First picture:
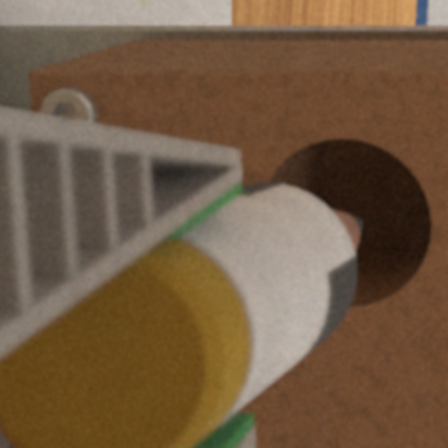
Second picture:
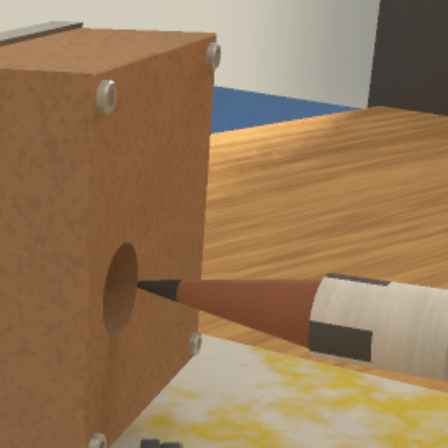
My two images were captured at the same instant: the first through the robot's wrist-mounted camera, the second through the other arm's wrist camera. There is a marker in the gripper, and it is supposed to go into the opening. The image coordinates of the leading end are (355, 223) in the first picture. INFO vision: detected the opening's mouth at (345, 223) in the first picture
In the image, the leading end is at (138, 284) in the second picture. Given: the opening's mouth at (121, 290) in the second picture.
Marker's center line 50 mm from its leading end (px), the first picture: (251, 280)
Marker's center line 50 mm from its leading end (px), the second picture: (352, 320)
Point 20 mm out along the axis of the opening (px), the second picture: (202, 302)
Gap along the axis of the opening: 4.8 mm
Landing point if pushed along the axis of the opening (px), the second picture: (119, 281)
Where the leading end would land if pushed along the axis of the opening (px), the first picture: (363, 216)
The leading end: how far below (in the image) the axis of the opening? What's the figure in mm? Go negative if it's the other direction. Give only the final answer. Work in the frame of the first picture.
-1.0
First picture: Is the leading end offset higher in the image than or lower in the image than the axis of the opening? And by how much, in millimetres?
Higher, 1.0 mm
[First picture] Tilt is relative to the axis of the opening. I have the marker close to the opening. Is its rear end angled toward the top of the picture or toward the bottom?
Top
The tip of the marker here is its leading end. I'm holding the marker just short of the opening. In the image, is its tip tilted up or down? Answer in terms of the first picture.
Down
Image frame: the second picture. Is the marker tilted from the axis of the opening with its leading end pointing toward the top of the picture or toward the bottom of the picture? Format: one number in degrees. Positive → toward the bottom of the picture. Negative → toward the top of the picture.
-1
